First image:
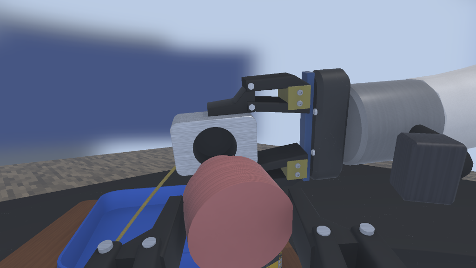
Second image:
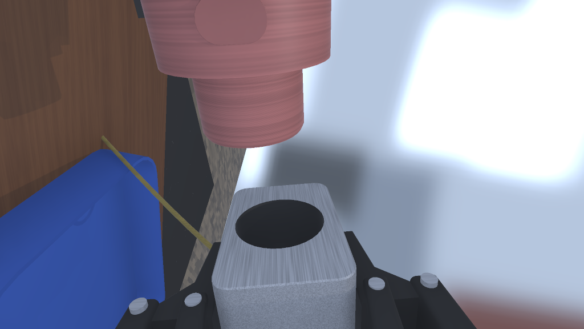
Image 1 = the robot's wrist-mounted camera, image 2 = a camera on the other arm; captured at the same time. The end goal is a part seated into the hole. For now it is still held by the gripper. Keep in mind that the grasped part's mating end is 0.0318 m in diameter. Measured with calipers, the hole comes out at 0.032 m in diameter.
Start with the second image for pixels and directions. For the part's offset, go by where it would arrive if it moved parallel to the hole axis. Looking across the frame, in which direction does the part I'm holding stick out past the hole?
To the left.
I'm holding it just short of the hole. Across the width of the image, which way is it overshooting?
To the left.
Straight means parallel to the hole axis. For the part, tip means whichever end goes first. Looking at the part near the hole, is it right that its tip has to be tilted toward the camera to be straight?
Yes
